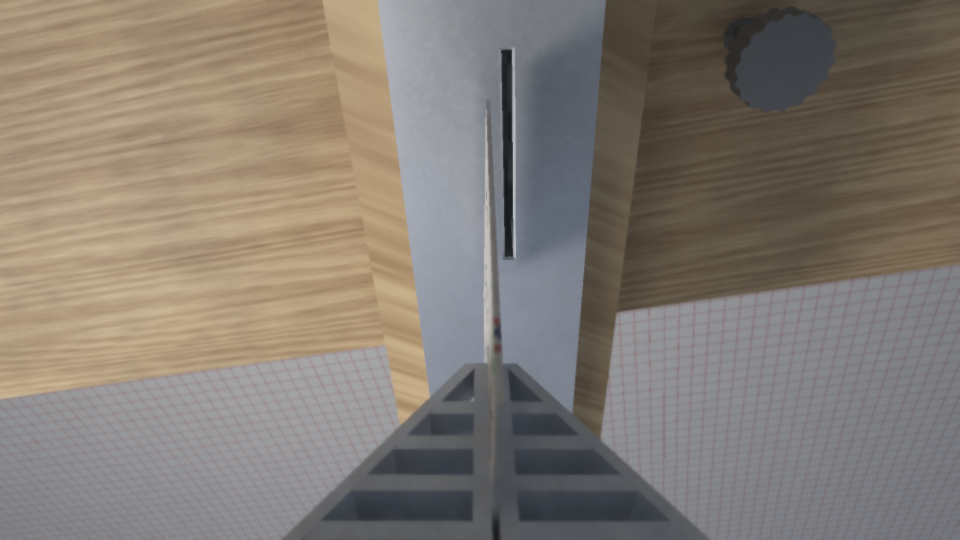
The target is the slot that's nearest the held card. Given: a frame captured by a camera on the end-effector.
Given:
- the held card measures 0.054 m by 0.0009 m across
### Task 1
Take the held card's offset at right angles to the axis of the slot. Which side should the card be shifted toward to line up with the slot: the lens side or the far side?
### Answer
the lens side

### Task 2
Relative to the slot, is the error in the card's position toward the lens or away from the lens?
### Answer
Away from the lens

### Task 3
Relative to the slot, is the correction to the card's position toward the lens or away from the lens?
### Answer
Toward the lens

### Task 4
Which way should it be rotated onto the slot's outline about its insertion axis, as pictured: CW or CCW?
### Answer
CCW

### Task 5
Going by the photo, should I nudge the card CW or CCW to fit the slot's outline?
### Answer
Nudge it 3° CCW.

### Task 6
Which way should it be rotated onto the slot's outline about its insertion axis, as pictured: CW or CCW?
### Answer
CCW

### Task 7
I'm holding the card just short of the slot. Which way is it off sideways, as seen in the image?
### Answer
Left.

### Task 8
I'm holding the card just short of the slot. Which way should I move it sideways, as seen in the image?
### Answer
Right.

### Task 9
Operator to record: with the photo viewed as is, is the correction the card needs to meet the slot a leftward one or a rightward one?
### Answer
Rightward
